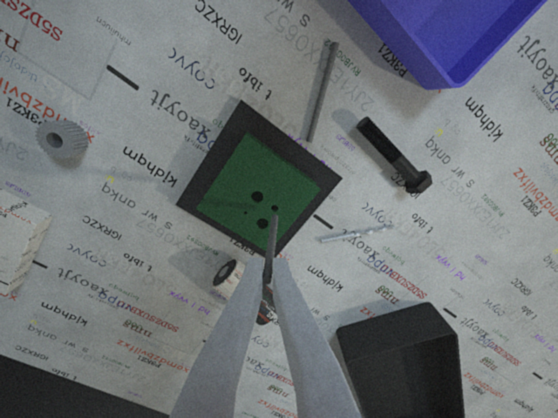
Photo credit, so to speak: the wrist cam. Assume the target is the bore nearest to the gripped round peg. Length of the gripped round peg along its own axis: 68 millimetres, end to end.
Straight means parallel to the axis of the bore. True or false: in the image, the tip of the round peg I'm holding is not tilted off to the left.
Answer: True
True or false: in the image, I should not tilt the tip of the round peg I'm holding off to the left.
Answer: False
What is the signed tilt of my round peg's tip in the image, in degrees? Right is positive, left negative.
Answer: 6°
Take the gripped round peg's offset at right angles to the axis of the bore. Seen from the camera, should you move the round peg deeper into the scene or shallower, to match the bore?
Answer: Shallower
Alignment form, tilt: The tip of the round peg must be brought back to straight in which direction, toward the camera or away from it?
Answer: The tip must be brought back 4° away from the camera.
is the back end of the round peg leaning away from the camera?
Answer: yes
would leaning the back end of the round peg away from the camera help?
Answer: no
